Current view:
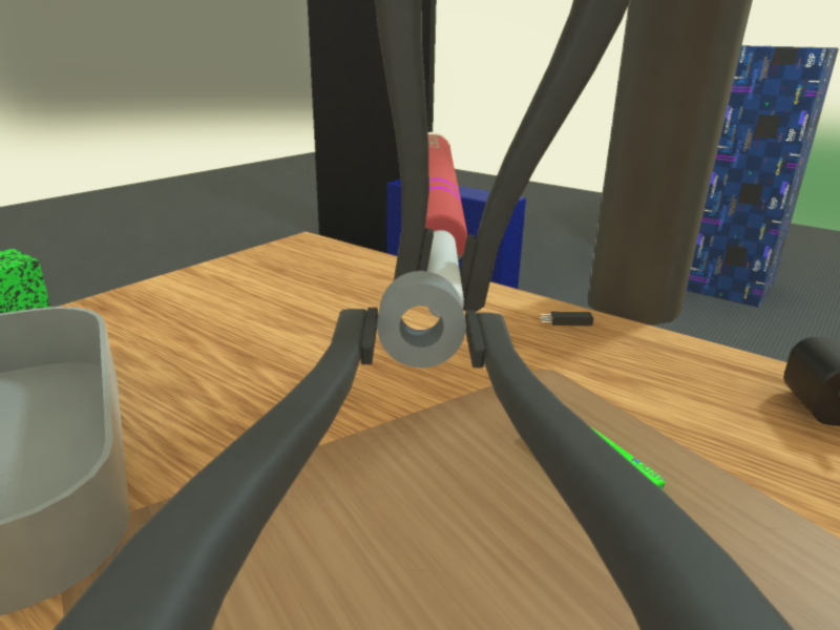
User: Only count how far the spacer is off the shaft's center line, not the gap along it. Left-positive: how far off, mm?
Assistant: 5.6 mm

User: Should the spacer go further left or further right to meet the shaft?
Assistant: right

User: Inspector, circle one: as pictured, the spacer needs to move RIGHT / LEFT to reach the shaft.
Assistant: Right

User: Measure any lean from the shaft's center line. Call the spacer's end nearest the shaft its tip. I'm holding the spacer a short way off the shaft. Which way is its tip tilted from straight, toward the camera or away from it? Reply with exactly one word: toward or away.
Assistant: away

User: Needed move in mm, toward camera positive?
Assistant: -1.3 mm

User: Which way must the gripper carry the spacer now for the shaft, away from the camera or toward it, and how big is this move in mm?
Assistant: Away from the camera, 1.3 mm.

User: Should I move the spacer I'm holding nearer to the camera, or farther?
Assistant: I should move it farther.
